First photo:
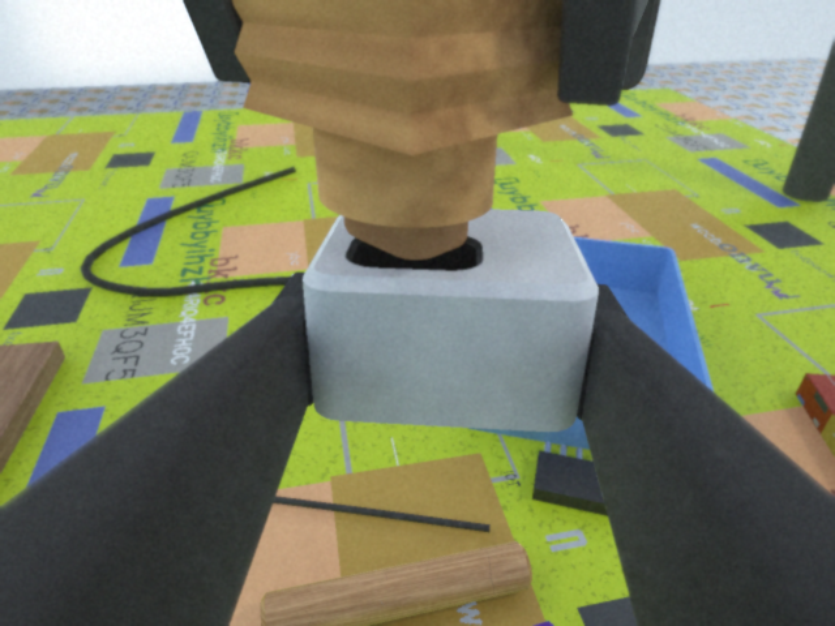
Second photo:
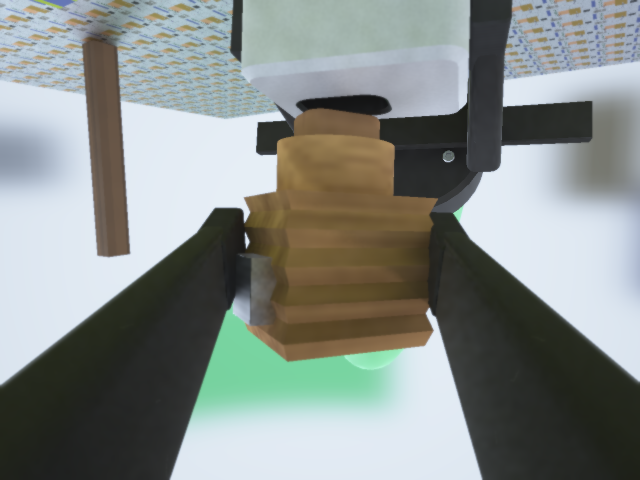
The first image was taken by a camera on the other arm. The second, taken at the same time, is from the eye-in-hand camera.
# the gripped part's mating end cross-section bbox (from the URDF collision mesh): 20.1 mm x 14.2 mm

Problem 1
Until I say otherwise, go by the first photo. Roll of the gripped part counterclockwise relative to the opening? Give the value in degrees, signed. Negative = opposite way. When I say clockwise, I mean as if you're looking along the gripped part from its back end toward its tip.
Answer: -43

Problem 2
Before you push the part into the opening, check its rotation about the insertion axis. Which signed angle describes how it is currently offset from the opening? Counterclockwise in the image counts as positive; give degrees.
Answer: -43°

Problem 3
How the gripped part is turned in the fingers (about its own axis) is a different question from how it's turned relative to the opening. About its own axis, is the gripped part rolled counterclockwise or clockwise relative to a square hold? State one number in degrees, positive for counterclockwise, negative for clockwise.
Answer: -27
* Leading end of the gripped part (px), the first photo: [404, 235]
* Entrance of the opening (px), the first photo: [415, 249]
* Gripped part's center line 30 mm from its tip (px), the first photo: [402, 37]
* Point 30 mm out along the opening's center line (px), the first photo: [417, 56]
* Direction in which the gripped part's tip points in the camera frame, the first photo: [0.00, 0.87, 0.50]
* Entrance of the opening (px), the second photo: [344, 107]
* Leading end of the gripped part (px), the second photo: [337, 118]
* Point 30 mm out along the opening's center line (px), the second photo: [341, 227]
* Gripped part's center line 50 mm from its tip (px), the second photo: [332, 316]
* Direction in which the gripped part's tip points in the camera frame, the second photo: [0.02, -1.00, -0.03]
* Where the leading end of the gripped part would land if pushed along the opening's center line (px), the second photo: [337, 108]
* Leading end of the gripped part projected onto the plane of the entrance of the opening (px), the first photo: [404, 249]
